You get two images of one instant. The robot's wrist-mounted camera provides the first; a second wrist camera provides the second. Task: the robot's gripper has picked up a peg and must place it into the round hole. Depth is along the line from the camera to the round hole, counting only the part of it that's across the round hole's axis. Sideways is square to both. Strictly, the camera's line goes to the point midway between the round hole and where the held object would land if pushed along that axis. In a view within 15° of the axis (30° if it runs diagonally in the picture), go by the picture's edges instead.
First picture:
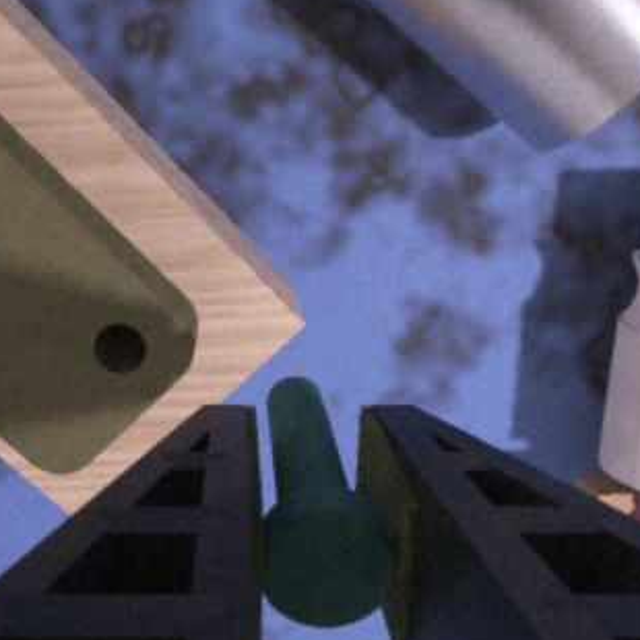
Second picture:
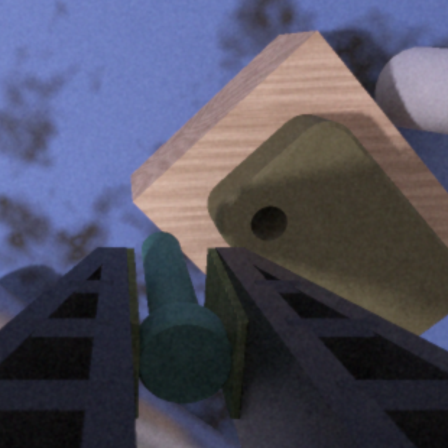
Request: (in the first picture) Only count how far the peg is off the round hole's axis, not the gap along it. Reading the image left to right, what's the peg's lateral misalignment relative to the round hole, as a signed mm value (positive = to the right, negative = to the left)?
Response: +25.9 mm
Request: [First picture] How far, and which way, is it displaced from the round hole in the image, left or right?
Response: 25.9 mm right
